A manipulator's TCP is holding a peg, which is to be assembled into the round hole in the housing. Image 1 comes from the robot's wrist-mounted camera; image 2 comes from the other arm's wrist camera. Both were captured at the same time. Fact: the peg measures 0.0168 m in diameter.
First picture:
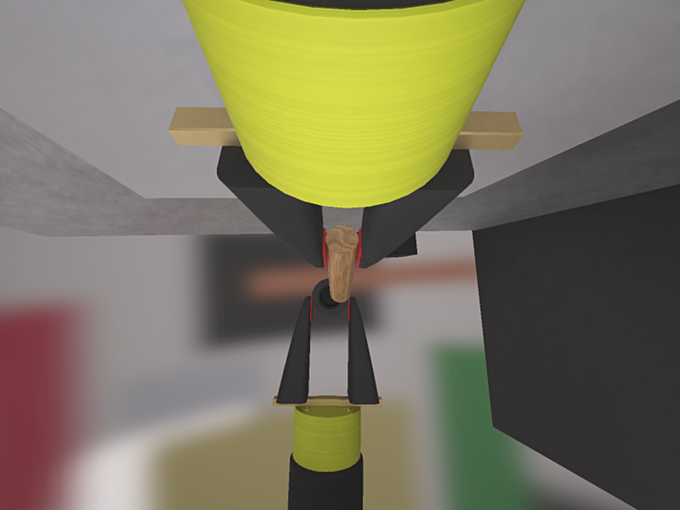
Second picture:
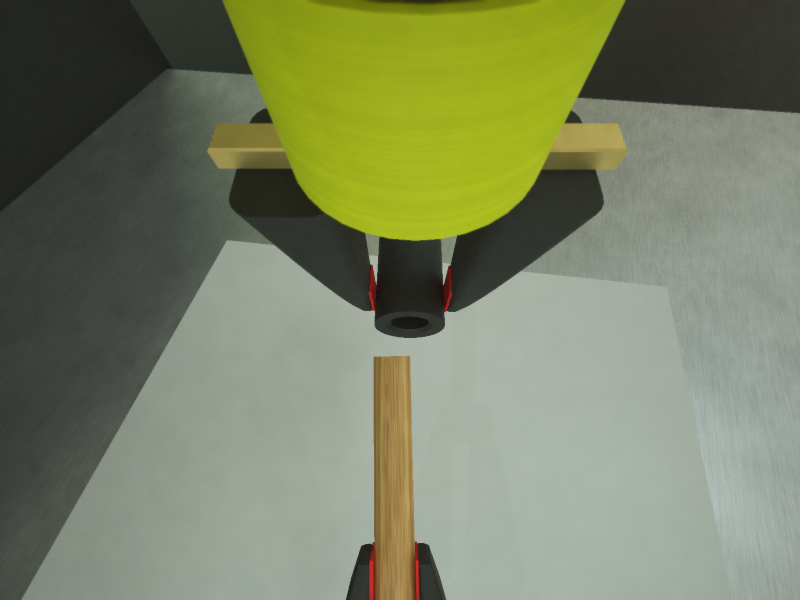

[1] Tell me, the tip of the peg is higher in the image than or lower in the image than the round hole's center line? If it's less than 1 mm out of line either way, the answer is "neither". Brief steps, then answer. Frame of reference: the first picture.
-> Tip at (340, 292), round hole at (330, 296)
Gap along the axis ≈ 13.4 mm
Pushed straight in, it lands at (339, 292)
Its miss has a component of 4.4 px up in the image
Scale that way ≈ 1.16 px/mm
Offset = 4.4 / 1.16 = 3.8 mm
Final answer: higher

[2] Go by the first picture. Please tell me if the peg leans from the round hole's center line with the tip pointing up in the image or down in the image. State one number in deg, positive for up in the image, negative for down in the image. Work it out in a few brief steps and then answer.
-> Tip at (340, 292)
50 mm back along its center line: (341, 271)
If it were straight, that would be at (343, 292)
The difference has a component of 21.8 px up in the image
At about 1.53 px/mm, that's 21.8 / 1.53 = 14.2 mm
Its tail end leans asin(14.2 / 50) = 16° that way, so its tip points down in the image
Final answer: -16

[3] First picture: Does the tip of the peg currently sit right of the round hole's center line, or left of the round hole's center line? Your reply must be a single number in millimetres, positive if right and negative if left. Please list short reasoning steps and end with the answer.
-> Tip at (340, 292), round hole at (330, 296)
Gap along the axis ≈ 13.4 mm
Pushed straight in, it lands at (339, 292)
Its miss has a component of 9.2 px right
Scale that way ≈ 1.15 px/mm
Offset = 9.2 / 1.15 = 8.0 mm
Final answer: 8.0

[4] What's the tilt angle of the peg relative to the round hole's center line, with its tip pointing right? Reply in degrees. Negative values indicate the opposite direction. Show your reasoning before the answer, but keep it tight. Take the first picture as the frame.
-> Tip at (340, 292)
50 mm back along its center line: (341, 271)
If it were straight, that would be at (343, 292)
The difference has a component of 2.1 px left
At about 1.53 px/mm, that's 2.1 / 1.53 = 1.4 mm
Its tail end leans asin(1.4 / 50) = 2° that way, so its tip points right
Final answer: 2
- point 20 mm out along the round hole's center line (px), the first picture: (330, 297)
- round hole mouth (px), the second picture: (409, 325)
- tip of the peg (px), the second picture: (391, 356)
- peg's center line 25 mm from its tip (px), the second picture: (392, 413)
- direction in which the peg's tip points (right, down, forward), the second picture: [-0.02, -0.98, 0.17]
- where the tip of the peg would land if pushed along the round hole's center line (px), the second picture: (392, 328)
